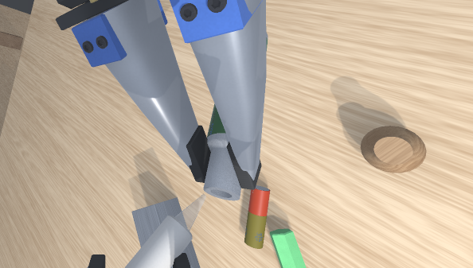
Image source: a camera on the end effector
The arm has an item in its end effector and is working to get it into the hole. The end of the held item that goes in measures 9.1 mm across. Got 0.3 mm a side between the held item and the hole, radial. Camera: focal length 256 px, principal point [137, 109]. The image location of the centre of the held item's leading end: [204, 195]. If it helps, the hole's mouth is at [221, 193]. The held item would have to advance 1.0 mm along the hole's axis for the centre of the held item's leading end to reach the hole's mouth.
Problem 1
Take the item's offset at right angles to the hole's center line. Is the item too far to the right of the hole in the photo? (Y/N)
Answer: N
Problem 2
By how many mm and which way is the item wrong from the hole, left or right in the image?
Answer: 7.1 mm left
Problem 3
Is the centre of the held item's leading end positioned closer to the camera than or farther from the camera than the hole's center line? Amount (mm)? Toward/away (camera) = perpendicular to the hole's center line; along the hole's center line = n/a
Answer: 6.3 mm farther
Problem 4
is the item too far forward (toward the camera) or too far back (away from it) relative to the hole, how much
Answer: too far back, 6.3 mm
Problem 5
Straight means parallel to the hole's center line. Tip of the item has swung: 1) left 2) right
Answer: 2
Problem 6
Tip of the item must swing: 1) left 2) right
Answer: 1
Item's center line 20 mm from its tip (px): [179, 227]
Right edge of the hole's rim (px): [231, 196]
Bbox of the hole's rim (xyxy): [210, 189, 232, 197]
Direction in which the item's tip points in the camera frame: [0.69, -0.64, 0.34]
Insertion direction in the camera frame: [0.32, -0.82, 0.47]
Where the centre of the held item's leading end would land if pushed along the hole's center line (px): [205, 193]
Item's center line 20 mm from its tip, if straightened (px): [196, 237]
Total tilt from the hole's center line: 25°
